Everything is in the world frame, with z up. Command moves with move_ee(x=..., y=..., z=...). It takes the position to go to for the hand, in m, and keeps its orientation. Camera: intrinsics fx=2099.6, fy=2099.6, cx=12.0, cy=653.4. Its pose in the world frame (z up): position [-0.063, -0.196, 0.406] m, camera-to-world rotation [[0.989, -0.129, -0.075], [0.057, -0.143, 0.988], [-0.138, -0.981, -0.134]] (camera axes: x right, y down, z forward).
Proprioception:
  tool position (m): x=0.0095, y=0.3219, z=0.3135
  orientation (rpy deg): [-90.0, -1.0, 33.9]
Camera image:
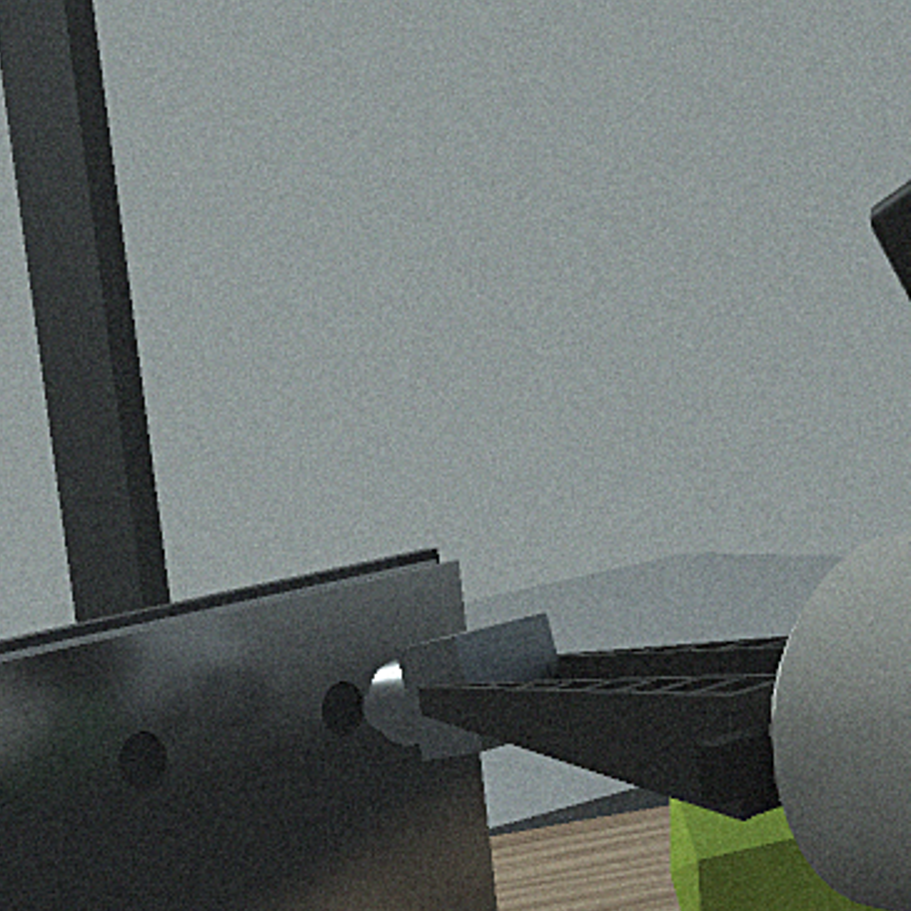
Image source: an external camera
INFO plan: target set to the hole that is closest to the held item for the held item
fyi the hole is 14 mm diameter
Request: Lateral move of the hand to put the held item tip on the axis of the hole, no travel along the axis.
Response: move_ee(x=0.0173, y=0.3271, z=0.3091)
